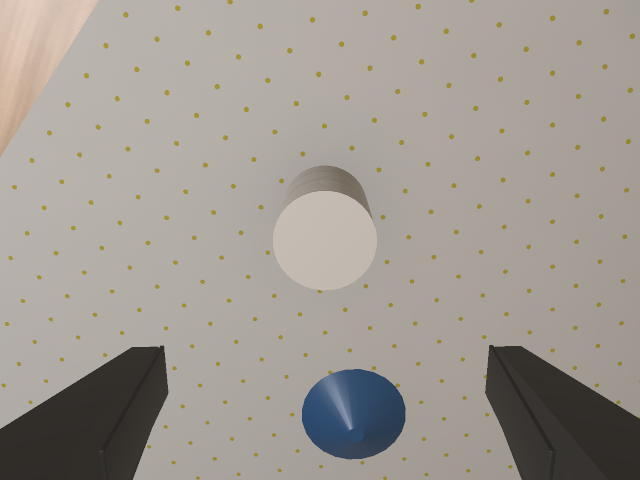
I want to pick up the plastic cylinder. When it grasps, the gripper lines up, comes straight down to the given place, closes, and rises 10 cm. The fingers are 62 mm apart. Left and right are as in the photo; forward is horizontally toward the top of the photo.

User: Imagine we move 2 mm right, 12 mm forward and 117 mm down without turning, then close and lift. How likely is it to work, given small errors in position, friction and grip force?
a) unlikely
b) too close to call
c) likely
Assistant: a

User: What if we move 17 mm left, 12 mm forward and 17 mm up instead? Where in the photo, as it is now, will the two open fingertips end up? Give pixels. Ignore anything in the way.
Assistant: (29, 356) and (416, 356)

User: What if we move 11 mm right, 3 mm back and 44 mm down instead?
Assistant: (249, 298) and (482, 297)

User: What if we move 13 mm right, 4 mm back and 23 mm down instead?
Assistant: (249, 337) and (515, 336)

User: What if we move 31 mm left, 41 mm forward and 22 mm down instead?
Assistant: (31, 142) and (327, 141)
